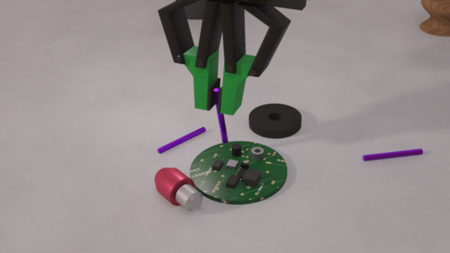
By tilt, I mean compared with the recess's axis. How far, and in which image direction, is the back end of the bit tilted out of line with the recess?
6° to the left

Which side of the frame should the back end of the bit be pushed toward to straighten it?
Right

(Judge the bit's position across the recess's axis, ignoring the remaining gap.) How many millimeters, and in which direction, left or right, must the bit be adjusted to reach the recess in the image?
22 mm, right

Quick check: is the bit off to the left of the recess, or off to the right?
It's off to the left.

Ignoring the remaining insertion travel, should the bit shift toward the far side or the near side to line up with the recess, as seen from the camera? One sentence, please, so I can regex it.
It should shift toward the near side.
